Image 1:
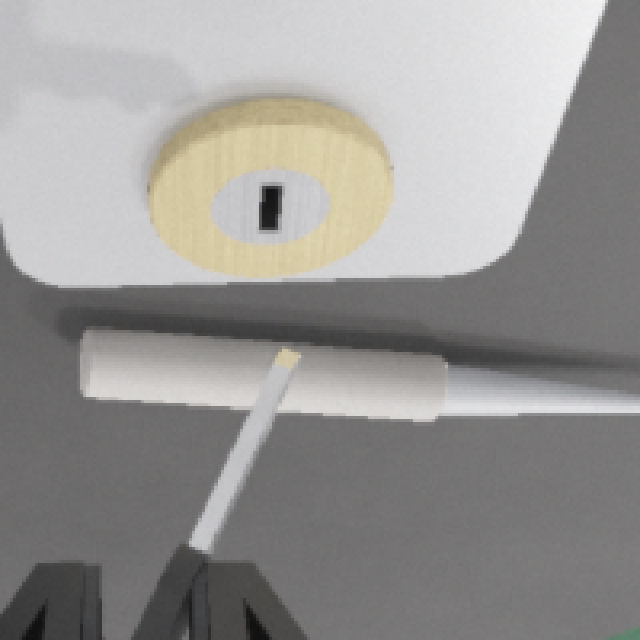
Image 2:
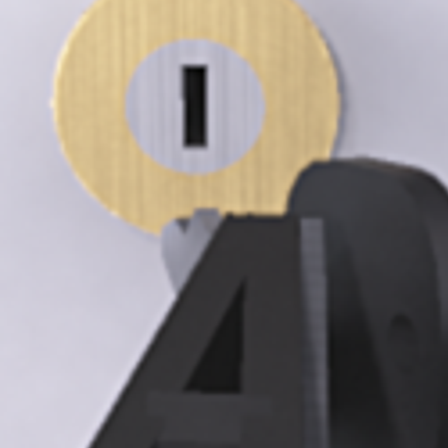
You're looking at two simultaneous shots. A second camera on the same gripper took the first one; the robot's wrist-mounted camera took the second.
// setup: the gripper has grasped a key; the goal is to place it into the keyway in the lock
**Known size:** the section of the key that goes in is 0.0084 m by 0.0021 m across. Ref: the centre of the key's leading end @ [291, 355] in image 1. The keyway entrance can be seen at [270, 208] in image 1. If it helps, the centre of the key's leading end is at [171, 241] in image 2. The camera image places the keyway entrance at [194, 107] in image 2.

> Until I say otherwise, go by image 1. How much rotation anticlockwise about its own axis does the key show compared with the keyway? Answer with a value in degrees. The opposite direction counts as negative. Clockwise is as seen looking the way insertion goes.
-3
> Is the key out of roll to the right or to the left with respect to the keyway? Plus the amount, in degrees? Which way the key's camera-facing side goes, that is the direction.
Right, 3 deg
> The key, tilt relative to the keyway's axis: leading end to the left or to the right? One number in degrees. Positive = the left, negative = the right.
-27
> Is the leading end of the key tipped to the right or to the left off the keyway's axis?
Right
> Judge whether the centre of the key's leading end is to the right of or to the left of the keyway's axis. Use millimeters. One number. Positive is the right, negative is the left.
1.6
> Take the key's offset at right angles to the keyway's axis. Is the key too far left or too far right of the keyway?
right
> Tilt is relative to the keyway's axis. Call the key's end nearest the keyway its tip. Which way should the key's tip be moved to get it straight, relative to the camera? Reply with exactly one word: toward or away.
away
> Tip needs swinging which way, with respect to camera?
Away from the camera.
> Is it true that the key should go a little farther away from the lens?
Yes
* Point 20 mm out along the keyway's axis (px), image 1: [276, 353]
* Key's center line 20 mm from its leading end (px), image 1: [216, 516]
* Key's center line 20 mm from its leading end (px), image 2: [270, 281]
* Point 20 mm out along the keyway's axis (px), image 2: [185, 165]
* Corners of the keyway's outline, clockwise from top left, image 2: [181, 64], [207, 64], [208, 148], [182, 148]
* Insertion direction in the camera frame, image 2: [-0.08, -0.12, 0.99]
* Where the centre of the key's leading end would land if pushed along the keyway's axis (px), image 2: [185, 162]
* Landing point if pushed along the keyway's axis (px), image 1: [282, 175]
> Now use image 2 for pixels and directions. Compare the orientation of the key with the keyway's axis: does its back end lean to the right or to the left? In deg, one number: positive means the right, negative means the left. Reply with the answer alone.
24
